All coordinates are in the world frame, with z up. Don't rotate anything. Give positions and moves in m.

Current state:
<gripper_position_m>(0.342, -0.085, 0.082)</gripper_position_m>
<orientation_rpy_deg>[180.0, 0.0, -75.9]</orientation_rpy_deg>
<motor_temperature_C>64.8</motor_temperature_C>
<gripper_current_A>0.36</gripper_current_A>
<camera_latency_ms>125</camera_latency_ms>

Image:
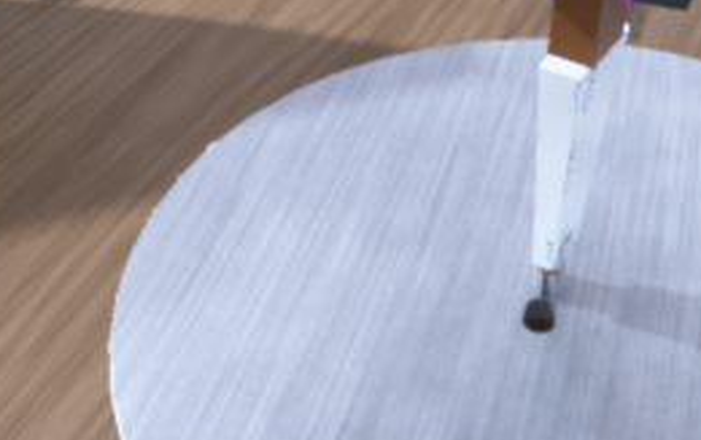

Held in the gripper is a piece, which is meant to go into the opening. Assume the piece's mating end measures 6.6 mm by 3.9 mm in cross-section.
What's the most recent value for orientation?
[180.0, 0.0, -75.9]
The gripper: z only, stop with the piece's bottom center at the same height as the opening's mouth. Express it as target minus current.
(0.000, 0.000, 0.000)
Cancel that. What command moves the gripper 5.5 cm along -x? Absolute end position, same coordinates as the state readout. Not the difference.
(0.287, -0.085, 0.082)
